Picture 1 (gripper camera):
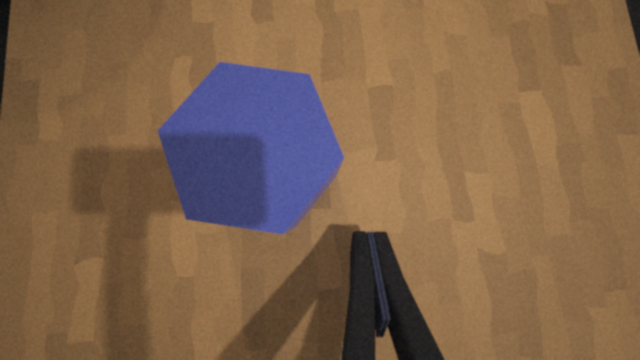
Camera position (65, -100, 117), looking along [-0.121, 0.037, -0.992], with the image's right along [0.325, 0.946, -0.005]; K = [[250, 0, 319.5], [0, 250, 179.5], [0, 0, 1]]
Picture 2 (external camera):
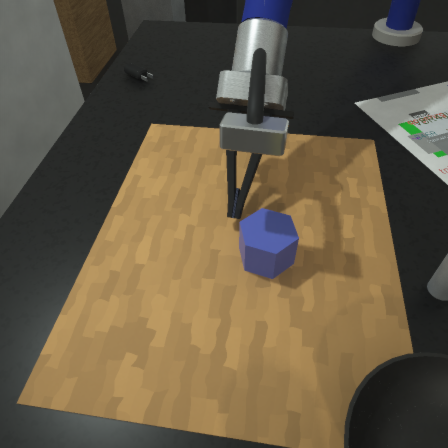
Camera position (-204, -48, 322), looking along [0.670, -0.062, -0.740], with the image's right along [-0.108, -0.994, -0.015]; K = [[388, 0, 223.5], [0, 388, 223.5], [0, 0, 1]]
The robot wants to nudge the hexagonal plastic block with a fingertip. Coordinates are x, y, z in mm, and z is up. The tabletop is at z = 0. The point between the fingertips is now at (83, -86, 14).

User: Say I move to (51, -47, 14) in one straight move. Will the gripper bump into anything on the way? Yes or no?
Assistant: No

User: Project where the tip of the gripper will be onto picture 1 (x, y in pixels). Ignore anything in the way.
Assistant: (427, 140)

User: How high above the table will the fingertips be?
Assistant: 14 mm
